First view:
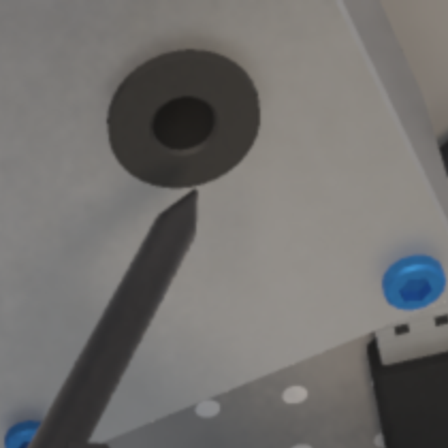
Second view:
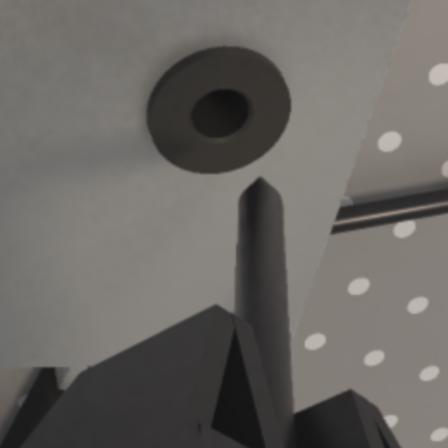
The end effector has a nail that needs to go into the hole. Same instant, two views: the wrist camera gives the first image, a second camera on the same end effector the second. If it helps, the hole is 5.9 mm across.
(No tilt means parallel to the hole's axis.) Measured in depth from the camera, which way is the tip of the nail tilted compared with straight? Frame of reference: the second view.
Away from the camera

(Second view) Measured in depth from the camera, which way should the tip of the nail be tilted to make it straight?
Toward the camera

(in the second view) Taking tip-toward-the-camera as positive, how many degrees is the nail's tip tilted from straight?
-20 degrees

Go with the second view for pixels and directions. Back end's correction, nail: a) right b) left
a

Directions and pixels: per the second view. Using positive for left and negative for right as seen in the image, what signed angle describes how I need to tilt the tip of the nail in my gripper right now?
8°

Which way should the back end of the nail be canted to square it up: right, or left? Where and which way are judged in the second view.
It should be canted right.

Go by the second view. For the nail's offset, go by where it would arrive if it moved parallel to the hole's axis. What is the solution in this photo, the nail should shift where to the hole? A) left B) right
A

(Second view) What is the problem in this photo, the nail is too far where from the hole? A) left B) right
B
